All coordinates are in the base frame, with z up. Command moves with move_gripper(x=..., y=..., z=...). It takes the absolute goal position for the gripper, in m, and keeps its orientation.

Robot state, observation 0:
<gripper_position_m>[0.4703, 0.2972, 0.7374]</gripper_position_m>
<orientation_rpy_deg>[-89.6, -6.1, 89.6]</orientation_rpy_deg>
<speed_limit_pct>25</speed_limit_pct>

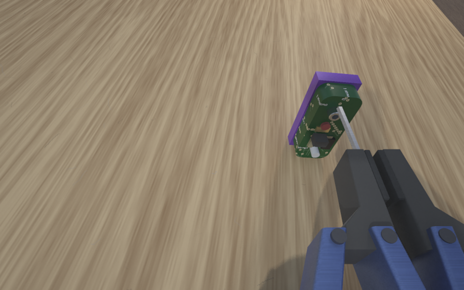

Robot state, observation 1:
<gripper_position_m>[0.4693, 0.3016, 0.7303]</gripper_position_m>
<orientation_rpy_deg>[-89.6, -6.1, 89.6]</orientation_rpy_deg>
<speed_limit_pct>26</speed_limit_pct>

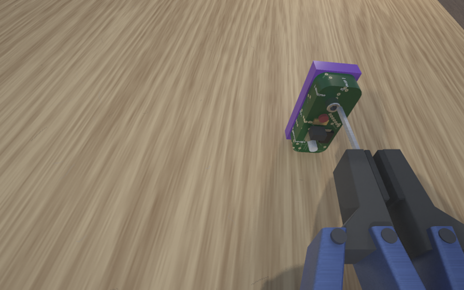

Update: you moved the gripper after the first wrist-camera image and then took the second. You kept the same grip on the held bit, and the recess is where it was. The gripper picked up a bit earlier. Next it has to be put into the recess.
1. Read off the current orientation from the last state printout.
[-89.6, -6.1, 89.6]

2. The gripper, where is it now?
[0.4693, 0.3016, 0.7303]

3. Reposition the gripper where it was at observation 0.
move_gripper(x=0.4703, y=0.2972, z=0.7374)
